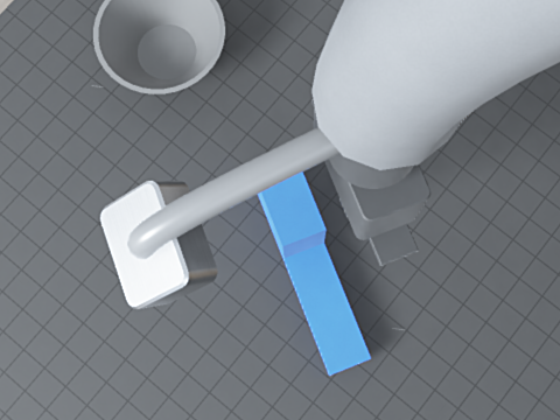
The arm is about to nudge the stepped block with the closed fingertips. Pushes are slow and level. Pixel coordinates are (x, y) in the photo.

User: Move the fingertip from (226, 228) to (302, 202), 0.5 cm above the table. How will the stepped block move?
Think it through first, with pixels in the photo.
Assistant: In the photo, it goes mostly right.
The center of mass is at (298, 235). Projected to the push's height, it's at (298, 240).
The push's line passes above the center of mass.
Pushing right, above the center of mass, turns it clockwise.
Answer: It slides, and turns clockwise by about 15° (seen from above).
